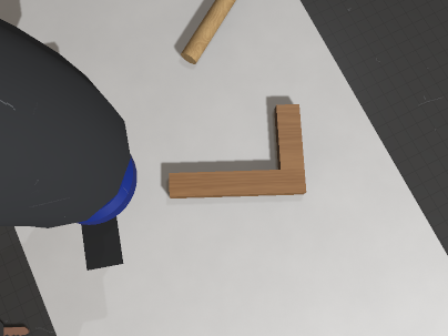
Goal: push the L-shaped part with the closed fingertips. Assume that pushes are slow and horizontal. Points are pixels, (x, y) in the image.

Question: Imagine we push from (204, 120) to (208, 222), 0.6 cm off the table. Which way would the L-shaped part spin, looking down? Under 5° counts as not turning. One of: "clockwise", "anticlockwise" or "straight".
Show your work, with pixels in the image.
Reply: In the image, it goes mostly down.
The center of mass is at (254, 168).
The push's line passes left of the center of mass.
Pushing down, left of the center of mass, turns it counterclockwise.
Answer: anticlockwise
